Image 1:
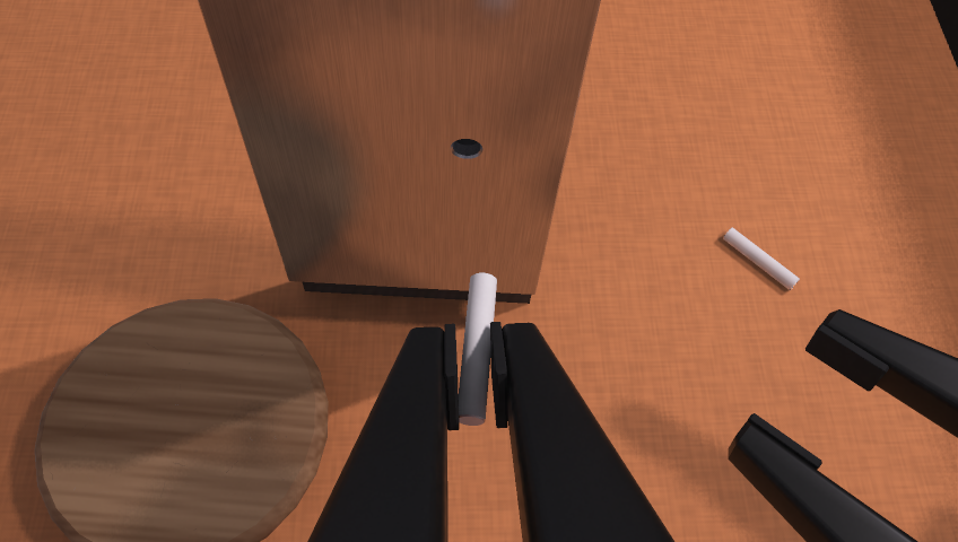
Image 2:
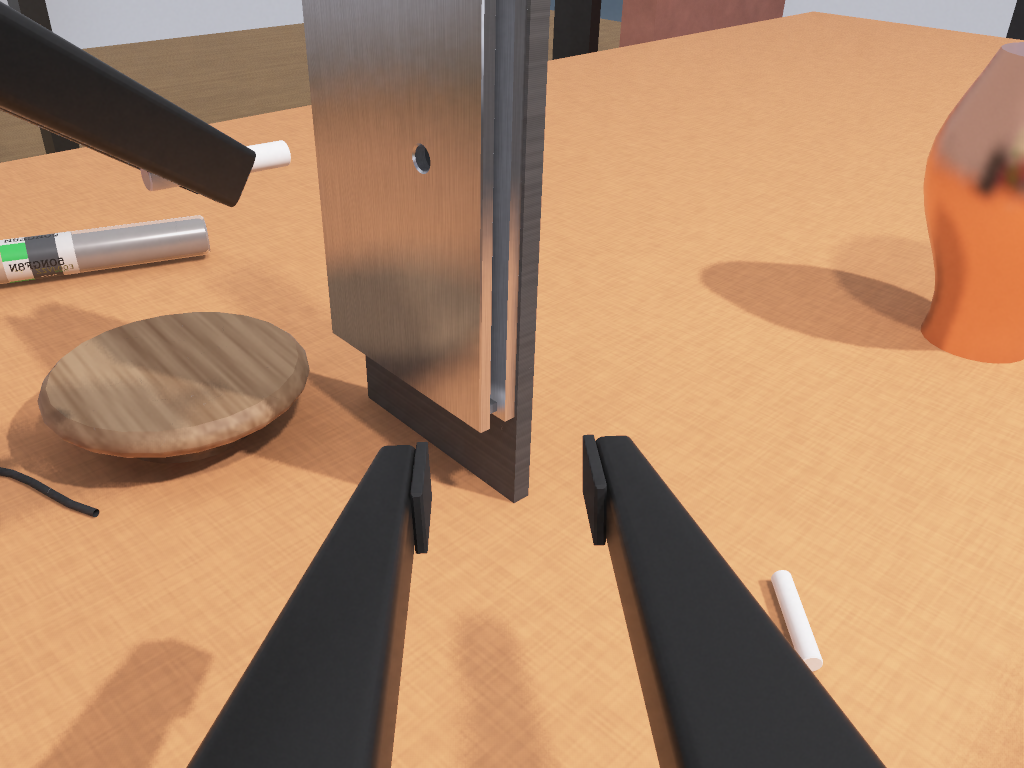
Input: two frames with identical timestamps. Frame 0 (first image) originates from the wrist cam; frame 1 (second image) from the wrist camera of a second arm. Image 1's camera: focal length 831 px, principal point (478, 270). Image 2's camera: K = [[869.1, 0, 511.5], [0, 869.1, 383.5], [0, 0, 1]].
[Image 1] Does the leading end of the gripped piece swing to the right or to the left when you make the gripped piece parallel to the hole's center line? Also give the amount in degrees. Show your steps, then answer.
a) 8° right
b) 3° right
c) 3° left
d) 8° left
Leading end at (483, 278)
30 mm back along its center line: (470, 416)
If it were straight, that would be at (478, 417)
The difference has a component of 7.2 px to the left
At about 5.27 px/mm, that's 7.2 / 5.27 = 1.4 mm
Its tail end leans asin(1.4 / 30) = 3° that way, so its leading end points to the right
Final answer: c
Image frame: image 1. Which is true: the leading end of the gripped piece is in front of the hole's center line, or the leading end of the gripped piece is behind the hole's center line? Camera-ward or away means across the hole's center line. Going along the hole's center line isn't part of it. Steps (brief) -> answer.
Image 1: leading end at (483, 278), hole at (466, 148)
Image 2: leading end at (285, 153), hole at (421, 158)
Let g be the gap along the axis, d the offset away from image 1's camera, and s the offset to the right in image 1
s ≈ 5.2 mm
In image 1 it looks 26.4 mm out along the axis: 0.79 g + 0.61 d - 0.01 s = 26.4
In image 2 it looks -7.6 mm across the axis (down is positive): 0.94 d + 0.34 s = -7.6
Solving: g = 41.2 mm, d = -10.0 mm
Final answer: in front
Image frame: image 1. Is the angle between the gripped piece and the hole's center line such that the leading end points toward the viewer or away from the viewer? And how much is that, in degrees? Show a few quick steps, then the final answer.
If it were straight, the gripped piece would be seen about 61° from end-on
It's seen about 61° from end-on
Its tail end leans 61 - 61 = 0°
Final answer: 0°
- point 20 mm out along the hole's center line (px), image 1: (462, 218)
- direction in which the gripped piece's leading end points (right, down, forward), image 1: [0.08, -0.87, 0.49]
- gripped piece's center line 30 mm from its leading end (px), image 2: (150, 177)
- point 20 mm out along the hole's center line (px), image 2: (355, 173)
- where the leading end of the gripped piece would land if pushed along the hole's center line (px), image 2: (432, 124)
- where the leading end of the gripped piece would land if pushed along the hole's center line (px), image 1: (490, 123)
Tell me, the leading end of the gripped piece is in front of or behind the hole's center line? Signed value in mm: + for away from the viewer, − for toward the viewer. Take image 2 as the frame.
-8.2
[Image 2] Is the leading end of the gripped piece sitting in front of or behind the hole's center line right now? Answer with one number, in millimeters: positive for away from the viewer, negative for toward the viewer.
-8.2
